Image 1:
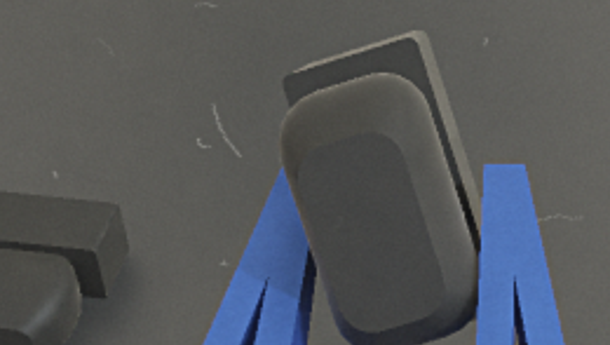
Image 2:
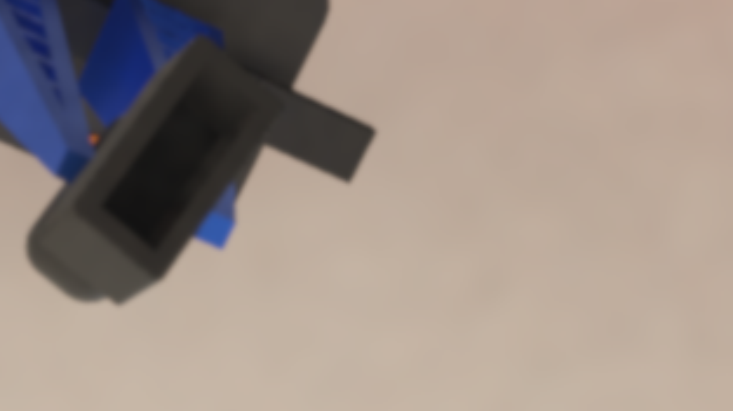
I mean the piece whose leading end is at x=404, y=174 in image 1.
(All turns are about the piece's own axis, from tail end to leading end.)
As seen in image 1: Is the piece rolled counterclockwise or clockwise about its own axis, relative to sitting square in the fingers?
counterclockwise
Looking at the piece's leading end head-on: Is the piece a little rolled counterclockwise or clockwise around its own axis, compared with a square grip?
clockwise
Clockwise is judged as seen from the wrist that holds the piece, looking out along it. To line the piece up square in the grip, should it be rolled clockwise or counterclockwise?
clockwise
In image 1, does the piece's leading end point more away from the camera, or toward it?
away
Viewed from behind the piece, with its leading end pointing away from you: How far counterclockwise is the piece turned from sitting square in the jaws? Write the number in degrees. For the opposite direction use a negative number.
17
